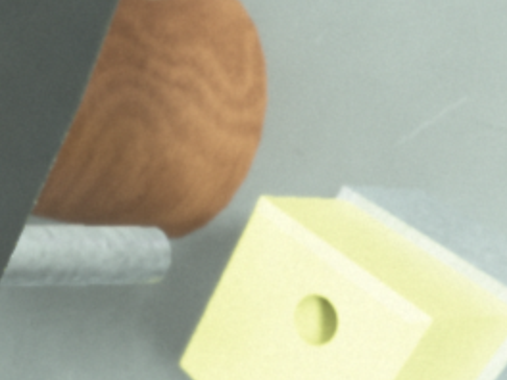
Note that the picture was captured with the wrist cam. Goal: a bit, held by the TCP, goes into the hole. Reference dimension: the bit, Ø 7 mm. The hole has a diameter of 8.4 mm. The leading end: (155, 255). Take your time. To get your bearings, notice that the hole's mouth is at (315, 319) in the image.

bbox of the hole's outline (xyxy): [293, 293, 338, 346]
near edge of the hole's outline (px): (338, 320)
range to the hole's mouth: 14.3 cm
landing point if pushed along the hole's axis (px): (375, 254)

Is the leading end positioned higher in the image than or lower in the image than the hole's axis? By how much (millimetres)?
higher, 9.7 mm

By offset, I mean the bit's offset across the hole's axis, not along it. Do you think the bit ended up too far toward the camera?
Yes

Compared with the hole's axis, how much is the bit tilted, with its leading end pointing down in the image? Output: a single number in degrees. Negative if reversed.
0
